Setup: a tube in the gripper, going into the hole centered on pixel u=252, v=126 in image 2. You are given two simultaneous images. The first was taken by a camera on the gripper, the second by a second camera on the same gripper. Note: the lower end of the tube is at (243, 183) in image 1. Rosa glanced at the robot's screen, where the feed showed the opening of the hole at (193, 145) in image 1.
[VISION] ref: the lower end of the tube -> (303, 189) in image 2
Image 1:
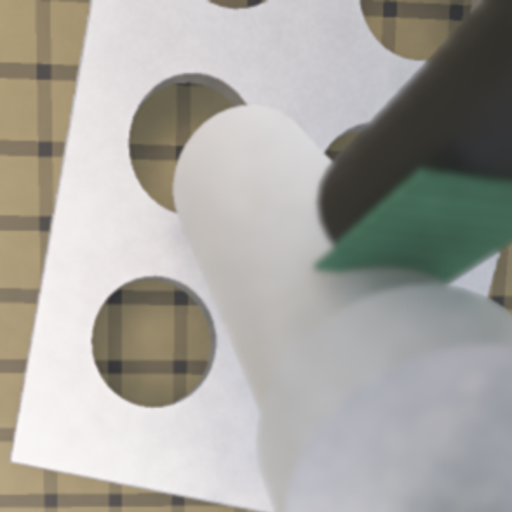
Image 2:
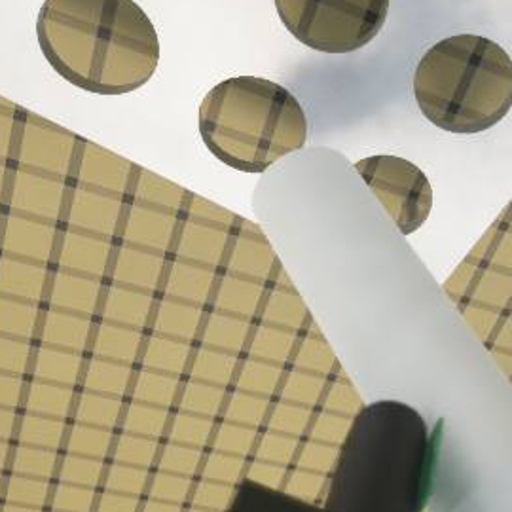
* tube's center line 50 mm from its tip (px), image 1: (314, 296)
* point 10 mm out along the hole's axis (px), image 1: (204, 130)
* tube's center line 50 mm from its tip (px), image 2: (411, 354)
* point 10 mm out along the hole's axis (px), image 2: (248, 145)
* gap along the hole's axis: 28 mm
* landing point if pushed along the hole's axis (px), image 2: (308, 133)
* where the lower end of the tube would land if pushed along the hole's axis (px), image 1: (208, 216)

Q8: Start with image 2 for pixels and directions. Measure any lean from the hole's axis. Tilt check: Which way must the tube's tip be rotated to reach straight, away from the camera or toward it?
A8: The tip must be rotated 6° away from the camera.

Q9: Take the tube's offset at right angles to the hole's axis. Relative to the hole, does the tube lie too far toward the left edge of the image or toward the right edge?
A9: It lies too far toward the right edge.

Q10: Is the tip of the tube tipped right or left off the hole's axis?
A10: left

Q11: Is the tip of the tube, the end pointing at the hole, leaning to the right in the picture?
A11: No
